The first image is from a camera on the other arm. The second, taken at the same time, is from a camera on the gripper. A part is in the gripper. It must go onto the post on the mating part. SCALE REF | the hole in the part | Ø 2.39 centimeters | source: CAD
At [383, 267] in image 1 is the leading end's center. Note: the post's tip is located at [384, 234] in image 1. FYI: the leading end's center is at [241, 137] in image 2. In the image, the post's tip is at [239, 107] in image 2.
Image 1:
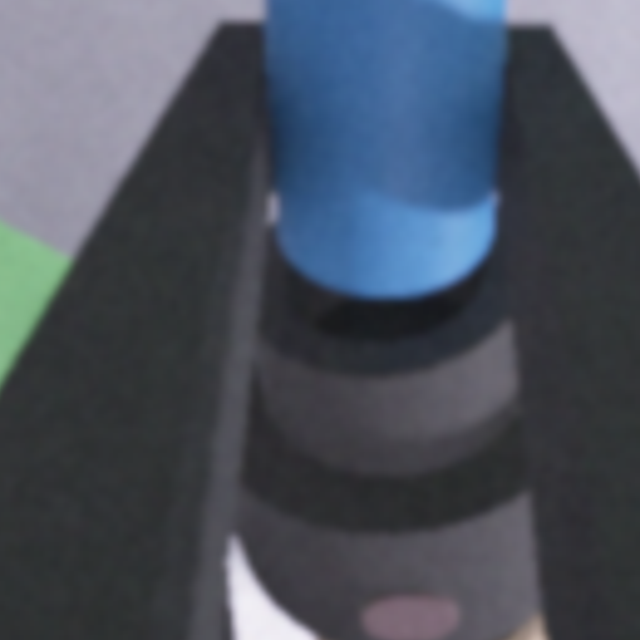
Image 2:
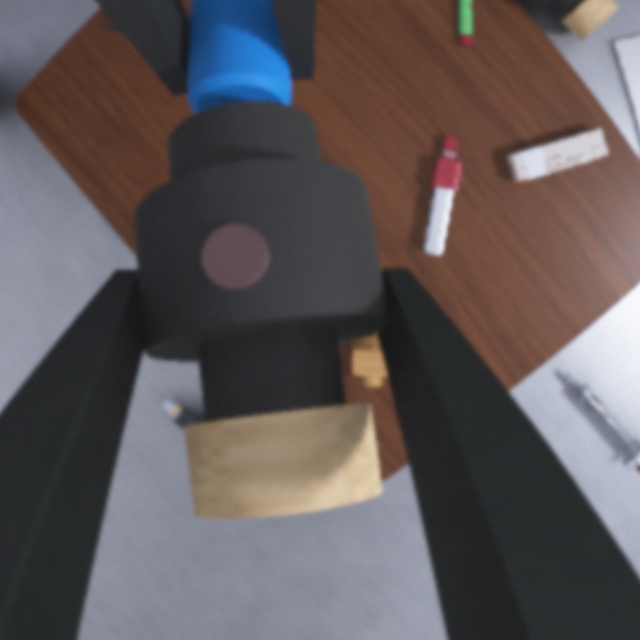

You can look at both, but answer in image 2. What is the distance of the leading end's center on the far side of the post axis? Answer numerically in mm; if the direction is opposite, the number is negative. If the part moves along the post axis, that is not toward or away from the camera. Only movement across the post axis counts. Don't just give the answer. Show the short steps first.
Image 2: leading end at [241, 137], post at [239, 107]
Image 1: leading end at [383, 267], post at [384, 234]
Let g be the gap along the axis, d the offset away from image 2's camera, and s the offset to the right in image 2
s ≈ 0.3 mm
In image 2 it looks 7.1 mm out along the axis: 0.87 g + 0.5 d = 7.1
In image 1 it looks 3.8 mm out along the axis: 0.75 g - 0.65 d - 0.13 s = 3.8
Solving: g = 6.9 mm, d = 2.1 mm
Answer: 2.1
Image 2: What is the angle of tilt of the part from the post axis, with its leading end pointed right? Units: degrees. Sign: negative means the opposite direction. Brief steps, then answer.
Leading end at [241, 137]
50 mm back along its center line: [269, 356]
If it were straight, that would be at [246, 358]
The difference has a component of 23.3 px right
At about 4.88 px/mm, that's 23.3 / 4.88 = 4.8 mm
Its back end leans asin(4.8 / 50) = 6° that way, so its leading end points left
Answer: -6
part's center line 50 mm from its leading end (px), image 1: [415, 517]
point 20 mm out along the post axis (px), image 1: [383, 358]
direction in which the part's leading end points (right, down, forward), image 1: [-0.09, -0.81, -0.59]
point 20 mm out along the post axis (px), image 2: [241, 187]
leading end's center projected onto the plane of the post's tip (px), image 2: [241, 111]
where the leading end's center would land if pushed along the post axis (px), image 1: [383, 221]
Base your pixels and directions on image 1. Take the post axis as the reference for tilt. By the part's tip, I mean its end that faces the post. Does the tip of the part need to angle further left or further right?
Further right
